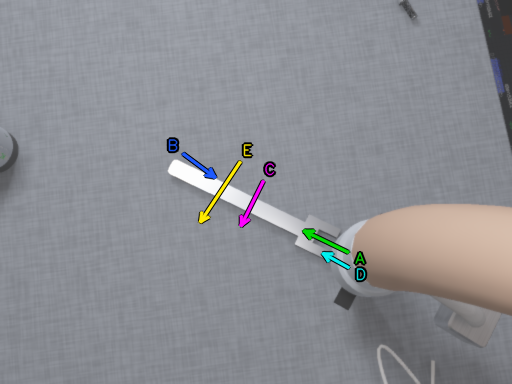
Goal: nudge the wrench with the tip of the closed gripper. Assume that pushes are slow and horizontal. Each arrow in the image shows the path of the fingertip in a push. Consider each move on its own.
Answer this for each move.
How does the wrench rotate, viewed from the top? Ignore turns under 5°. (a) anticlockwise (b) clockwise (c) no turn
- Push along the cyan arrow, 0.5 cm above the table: c
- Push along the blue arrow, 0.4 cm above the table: c
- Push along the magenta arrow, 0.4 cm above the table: a
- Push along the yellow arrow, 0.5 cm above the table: a
